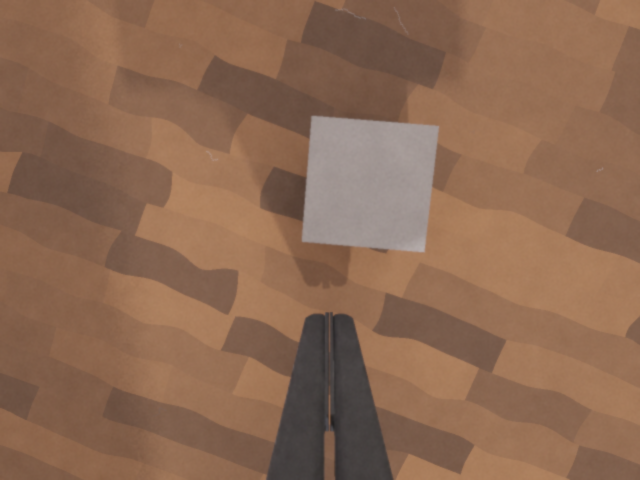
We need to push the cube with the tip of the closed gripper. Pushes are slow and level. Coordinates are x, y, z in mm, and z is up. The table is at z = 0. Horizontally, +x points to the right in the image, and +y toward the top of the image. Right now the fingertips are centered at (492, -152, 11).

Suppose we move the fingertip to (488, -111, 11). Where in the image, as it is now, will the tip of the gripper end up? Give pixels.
(313, 183)

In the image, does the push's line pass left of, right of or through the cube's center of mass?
Left of it

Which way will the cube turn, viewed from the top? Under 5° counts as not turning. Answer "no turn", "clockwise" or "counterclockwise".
clockwise
